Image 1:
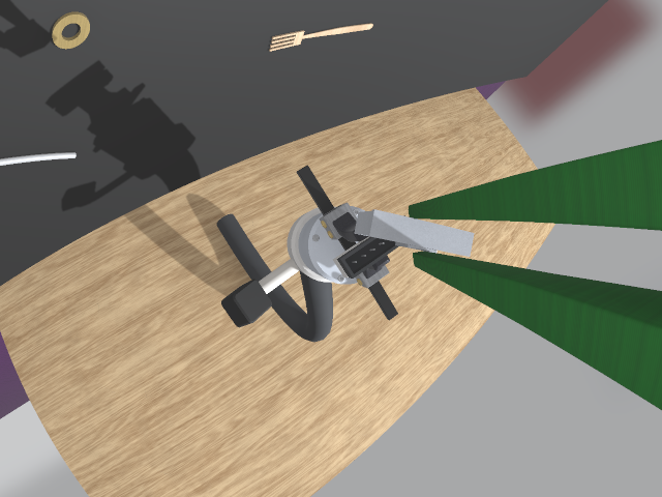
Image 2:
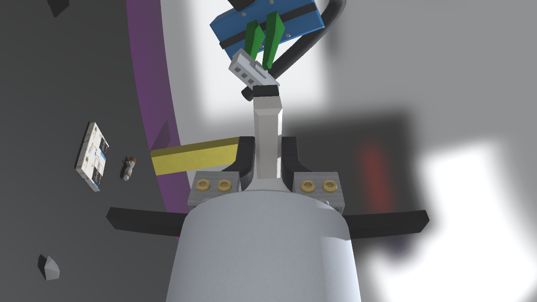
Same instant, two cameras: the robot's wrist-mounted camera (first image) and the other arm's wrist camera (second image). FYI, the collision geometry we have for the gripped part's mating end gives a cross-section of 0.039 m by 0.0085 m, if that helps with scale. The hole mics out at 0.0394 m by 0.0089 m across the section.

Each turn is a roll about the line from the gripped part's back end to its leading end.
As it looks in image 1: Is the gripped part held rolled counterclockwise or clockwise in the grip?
Clockwise
